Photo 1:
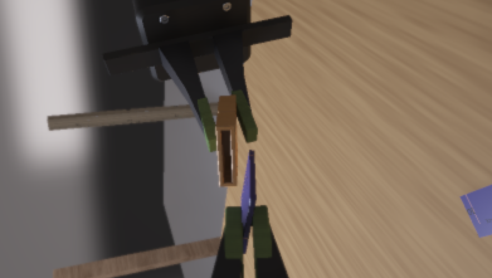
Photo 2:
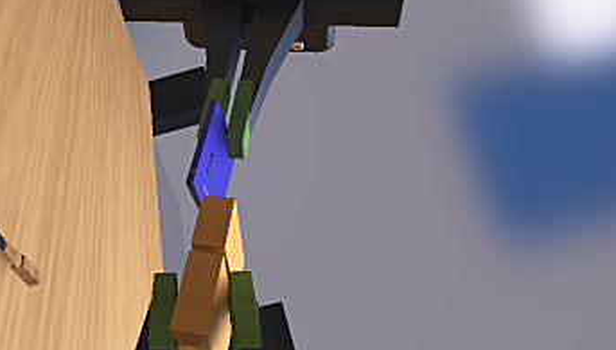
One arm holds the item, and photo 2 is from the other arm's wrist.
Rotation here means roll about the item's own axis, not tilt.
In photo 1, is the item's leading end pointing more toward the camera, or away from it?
Away
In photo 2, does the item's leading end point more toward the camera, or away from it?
Toward
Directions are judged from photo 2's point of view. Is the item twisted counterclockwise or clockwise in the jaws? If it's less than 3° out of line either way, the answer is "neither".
Counterclockwise
